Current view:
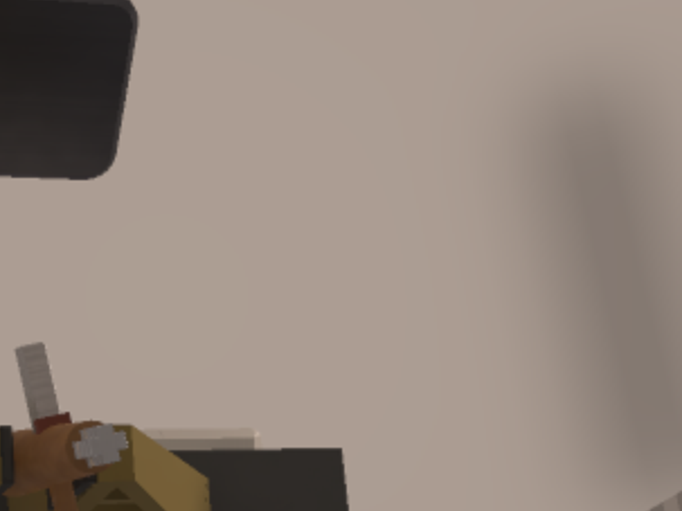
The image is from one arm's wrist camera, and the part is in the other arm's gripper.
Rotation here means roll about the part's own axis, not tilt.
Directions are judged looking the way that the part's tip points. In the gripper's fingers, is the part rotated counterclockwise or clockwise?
clockwise
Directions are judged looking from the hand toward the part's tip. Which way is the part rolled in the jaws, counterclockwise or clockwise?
clockwise
